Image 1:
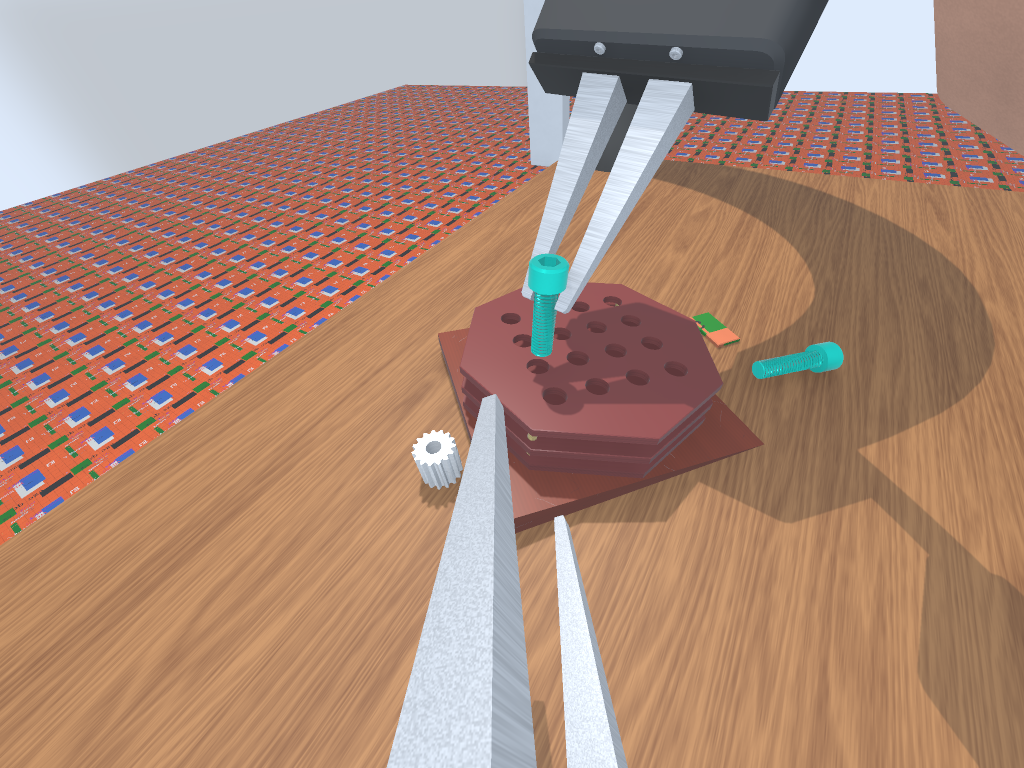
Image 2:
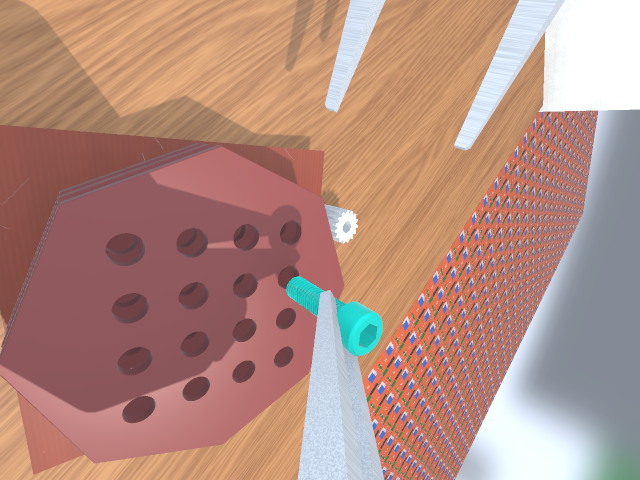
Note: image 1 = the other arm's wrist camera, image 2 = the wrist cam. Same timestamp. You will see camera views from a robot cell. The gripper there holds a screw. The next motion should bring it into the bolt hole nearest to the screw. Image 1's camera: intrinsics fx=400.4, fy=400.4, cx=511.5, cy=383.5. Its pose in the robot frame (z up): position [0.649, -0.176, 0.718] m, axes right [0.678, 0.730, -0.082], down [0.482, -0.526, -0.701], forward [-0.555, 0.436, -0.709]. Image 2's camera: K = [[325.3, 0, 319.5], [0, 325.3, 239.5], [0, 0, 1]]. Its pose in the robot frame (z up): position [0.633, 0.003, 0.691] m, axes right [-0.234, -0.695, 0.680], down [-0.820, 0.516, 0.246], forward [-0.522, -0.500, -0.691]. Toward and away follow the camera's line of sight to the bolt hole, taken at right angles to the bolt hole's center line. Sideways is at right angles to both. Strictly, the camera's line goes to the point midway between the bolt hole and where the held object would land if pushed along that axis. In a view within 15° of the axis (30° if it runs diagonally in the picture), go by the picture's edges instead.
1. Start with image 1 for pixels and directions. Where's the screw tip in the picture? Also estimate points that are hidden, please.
x=541, y=350

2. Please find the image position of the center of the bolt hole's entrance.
x=537, y=366

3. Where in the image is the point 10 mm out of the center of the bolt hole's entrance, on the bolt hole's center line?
x=539, y=352

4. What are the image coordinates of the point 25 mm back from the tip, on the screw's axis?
x=544, y=311

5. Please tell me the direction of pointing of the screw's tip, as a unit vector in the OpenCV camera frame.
[-0.02, 0.73, 0.69]

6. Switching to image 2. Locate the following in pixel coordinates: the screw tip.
x=295, y=286

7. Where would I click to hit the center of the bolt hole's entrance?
x=288, y=277

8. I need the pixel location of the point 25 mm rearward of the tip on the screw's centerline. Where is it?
x=325, y=307

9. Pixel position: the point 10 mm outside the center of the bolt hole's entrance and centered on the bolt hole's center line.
x=298, y=284

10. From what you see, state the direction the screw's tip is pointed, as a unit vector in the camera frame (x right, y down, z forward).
[-0.60, -0.26, 0.76]

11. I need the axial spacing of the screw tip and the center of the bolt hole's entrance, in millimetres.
9.9 mm

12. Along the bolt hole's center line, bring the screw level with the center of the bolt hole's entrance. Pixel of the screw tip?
x=285, y=280

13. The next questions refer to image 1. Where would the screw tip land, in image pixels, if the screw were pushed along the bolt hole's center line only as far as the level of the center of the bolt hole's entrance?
x=540, y=364

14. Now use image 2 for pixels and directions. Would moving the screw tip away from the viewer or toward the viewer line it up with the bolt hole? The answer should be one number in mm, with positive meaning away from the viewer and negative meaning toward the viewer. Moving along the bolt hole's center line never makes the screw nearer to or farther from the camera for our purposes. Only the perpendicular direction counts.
0.7

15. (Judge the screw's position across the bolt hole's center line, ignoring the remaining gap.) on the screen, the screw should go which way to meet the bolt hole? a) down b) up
b

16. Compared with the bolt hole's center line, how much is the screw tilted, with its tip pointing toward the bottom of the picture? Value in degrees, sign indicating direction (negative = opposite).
0
